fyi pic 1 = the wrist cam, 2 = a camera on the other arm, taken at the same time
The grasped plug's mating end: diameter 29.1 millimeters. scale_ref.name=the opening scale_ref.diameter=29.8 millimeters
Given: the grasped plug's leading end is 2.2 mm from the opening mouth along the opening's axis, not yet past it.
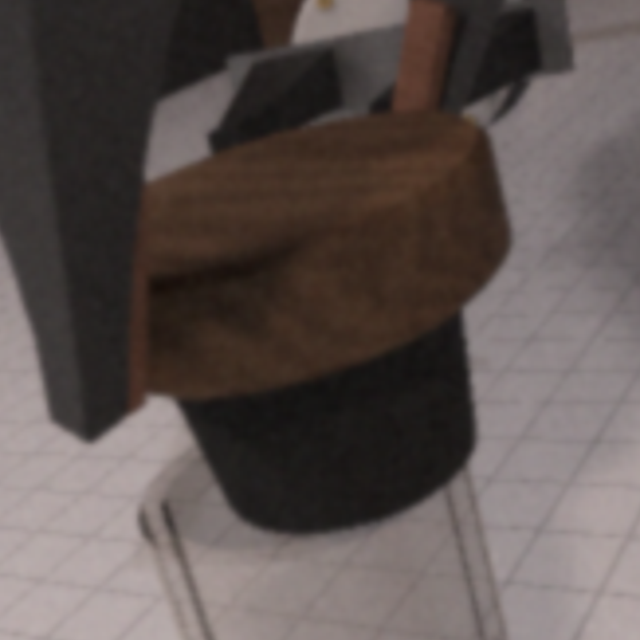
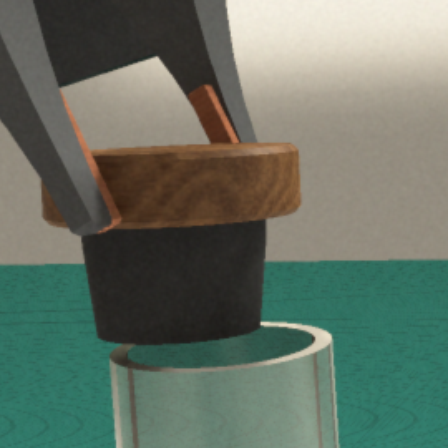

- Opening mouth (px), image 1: [298, 469]
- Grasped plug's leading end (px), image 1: [349, 458]
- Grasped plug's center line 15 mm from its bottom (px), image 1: [308, 325]
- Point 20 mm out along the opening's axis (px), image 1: [247, 294]
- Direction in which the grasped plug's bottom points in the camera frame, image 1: [0.28, 0.87, 0.40]
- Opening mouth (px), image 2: [221, 345]
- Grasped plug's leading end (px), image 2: [179, 330]
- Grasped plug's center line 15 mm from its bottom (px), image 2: [174, 237]
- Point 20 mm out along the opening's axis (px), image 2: [212, 220]
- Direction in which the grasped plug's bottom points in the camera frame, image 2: [0.04, 1.00, 0.06]
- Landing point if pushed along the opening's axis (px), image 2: [180, 344]
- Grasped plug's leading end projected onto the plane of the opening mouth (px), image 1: [355, 477]
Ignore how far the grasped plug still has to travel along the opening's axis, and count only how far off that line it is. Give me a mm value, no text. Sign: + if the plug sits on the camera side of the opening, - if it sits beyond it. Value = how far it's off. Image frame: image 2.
-3.9
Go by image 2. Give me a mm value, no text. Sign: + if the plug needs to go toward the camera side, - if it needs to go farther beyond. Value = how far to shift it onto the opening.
3.9
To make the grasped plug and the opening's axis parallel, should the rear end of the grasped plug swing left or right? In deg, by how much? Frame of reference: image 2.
Left, 1°
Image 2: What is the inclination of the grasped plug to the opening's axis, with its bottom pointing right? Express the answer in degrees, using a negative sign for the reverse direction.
-1
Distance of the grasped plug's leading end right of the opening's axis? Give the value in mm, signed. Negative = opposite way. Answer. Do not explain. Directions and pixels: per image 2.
-6.4
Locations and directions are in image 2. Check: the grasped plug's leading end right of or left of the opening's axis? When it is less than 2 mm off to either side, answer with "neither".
Left
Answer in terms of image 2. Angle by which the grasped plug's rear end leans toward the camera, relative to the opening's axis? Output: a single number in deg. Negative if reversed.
-2
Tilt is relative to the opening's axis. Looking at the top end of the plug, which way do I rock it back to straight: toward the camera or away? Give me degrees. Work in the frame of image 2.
Toward the camera, 2°
